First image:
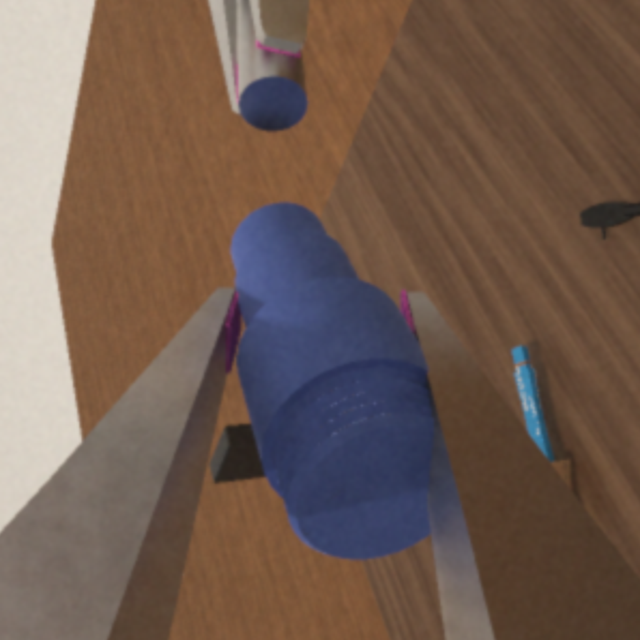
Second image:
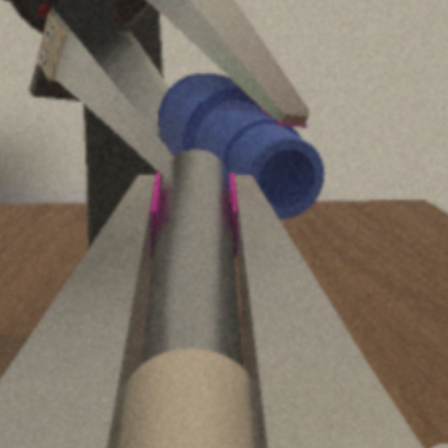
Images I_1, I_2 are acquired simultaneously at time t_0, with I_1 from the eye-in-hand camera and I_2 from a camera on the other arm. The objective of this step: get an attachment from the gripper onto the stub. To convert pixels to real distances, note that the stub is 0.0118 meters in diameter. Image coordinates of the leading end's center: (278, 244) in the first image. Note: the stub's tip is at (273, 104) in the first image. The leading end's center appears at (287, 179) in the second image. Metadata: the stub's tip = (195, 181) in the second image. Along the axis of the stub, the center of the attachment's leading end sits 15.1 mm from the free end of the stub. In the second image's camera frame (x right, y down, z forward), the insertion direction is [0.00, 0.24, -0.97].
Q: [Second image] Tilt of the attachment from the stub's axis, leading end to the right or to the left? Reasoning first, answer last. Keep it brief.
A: Leading end at (287, 179)
50 mm back along its center line: (208, 122)
If it were straight, that would be at (268, 104)
The difference has a component of 61.0 px to the left
At about 3.96 px/mm, that's 61.0 / 3.96 = 15.4 mm
Its rear end leans asin(15.4 / 50) = 18° that way, so its leading end points to the right
So: right
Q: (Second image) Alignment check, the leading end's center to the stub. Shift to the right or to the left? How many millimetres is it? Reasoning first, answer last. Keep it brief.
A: Leading end at (287, 179), stub at (195, 181)
Gap along the axis ≈ 15.1 mm
Pushed straight on, it lands at (295, 210)
Its miss has a component of 95.2 px to the right
Scale that way ≈ 5.61 px/mm
Offset = 95.2 / 5.61 = 17.0 mm
So: 17.0 mm left
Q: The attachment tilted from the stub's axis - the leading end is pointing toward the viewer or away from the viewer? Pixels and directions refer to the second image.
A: toward
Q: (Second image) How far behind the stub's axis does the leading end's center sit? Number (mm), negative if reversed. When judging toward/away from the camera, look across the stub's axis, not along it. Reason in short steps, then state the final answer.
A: The second image: leading end at (287, 179), stub at (195, 181)
The first image: leading end at (278, 244), stub at (273, 104)
Let g be the gap along the axis, d the offset away from the second image's camera, and s the offset to the right in the second image
s ≈ 17.0 mm
In the second image it looks 0.8 mm out along the axis: 0.38 g - 0.92 d + 0.14 s = 0.8
In the first image it looks 24.0 mm out along the axis: 0.6 g + 0.36 d + 0.71 s = 24.0
Solving: g = 15.1 mm, d = 8.0 mm
So: +8.0
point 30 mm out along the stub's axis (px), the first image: (281, 228)
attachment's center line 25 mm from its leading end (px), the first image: (312, 327)
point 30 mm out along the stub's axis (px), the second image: (196, 127)
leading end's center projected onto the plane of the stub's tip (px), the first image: (275, 185)
